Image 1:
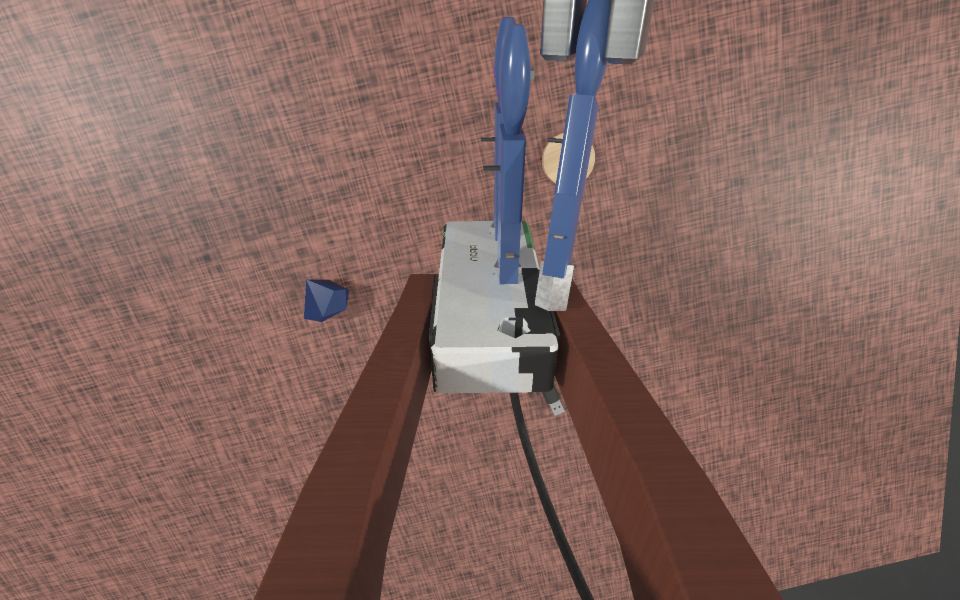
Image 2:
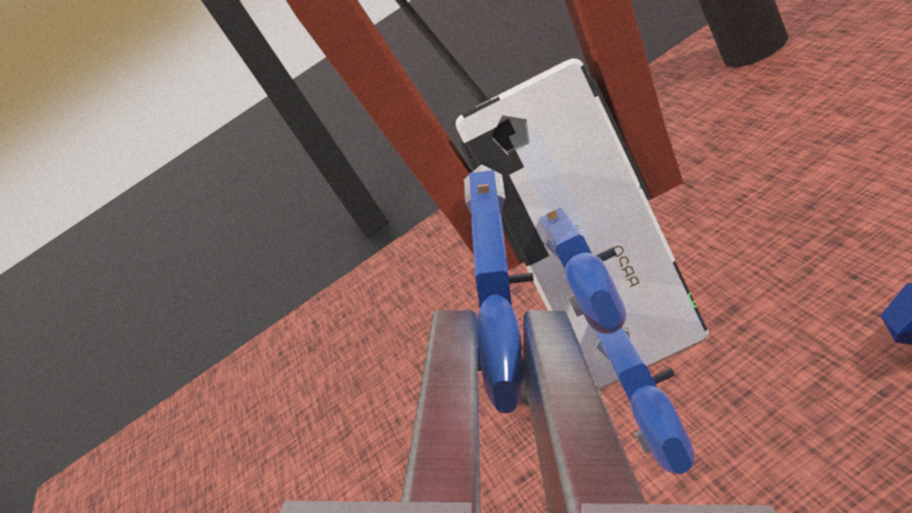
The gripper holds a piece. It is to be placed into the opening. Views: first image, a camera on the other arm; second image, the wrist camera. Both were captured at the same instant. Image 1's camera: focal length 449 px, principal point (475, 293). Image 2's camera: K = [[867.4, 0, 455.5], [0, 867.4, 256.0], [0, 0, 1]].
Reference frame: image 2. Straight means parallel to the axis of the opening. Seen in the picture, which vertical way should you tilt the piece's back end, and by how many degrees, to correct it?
Up, 20°
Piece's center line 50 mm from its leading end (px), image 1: (578, 139)

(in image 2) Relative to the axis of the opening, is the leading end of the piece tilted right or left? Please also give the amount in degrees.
Left, 2°

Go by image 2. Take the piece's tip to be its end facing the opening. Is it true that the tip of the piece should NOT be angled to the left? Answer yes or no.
yes
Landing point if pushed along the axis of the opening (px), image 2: (483, 181)
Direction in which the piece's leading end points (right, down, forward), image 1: [-0.11, 0.96, 0.27]
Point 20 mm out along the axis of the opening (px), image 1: (517, 270)
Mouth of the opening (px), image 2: (511, 133)
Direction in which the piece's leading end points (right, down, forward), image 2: [-0.02, -0.51, 0.86]
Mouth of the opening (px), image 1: (514, 326)

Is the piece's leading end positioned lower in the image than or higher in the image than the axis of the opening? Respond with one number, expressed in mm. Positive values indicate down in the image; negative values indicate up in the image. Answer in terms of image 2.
+12.4

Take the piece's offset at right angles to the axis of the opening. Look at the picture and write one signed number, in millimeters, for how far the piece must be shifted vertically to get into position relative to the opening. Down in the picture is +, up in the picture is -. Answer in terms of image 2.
-12.4 mm
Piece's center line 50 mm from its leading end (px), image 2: (493, 283)
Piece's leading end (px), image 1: (550, 306)

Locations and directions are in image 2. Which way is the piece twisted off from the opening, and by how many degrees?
Clockwise, 19°
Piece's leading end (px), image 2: (483, 181)
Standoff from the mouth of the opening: 1.5 mm
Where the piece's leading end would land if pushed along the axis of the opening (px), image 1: (550, 310)
